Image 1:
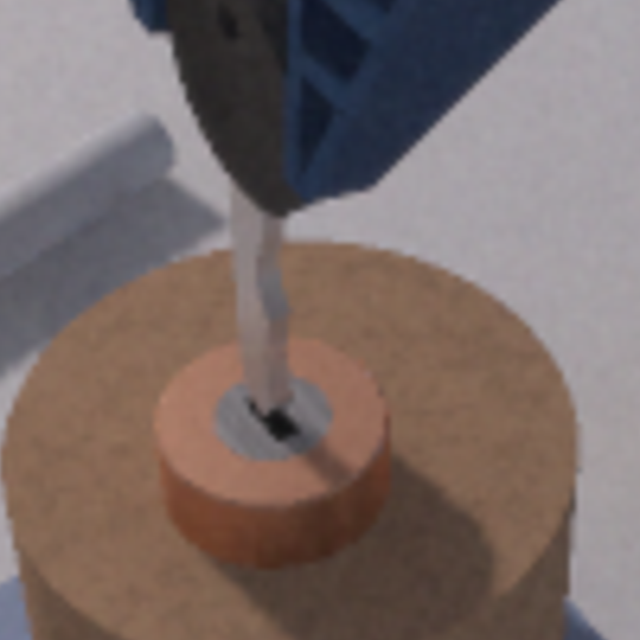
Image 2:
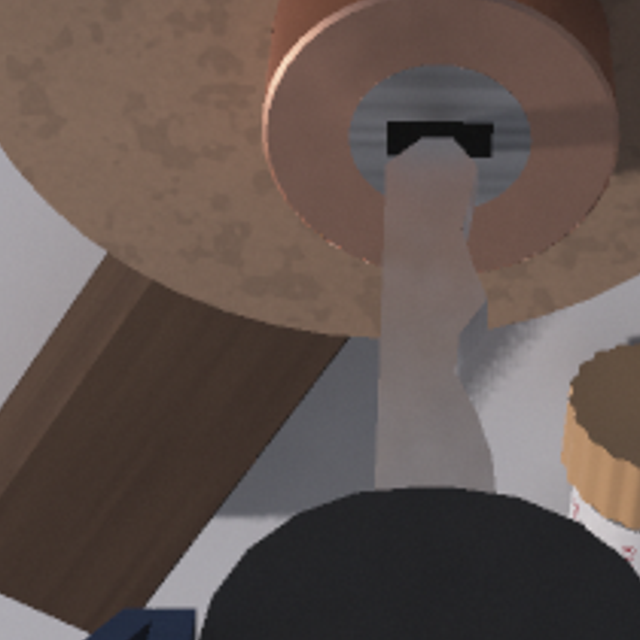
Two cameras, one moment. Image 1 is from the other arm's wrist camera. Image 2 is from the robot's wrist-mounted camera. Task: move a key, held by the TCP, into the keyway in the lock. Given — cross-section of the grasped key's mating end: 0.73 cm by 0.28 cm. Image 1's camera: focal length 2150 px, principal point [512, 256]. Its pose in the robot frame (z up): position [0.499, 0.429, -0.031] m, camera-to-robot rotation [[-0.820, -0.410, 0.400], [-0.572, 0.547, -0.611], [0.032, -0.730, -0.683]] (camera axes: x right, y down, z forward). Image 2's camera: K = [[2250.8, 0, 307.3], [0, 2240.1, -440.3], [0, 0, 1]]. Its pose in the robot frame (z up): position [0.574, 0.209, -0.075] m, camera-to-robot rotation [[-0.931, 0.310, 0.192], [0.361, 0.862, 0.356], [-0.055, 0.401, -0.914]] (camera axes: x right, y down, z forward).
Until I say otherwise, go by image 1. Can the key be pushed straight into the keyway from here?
Yes. It's lined up and straight, so guide it straight in.
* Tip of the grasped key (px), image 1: [271, 405]
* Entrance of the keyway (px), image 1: [272, 416]
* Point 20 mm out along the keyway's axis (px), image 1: [264, 287]
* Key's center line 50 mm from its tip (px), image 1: [247, 48]
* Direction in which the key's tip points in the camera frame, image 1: [-0.03, 0.73, 0.68]
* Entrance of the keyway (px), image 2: [439, 139]
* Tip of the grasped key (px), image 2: [437, 153]
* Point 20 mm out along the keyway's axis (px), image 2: [439, 335]
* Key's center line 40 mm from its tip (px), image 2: [436, 611]
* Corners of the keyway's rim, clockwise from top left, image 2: [386, 120], [493, 122], [492, 158], [387, 156]
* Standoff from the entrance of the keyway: 1.6 mm
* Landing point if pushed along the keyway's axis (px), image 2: [437, 139]
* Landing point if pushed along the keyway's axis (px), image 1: [271, 415]
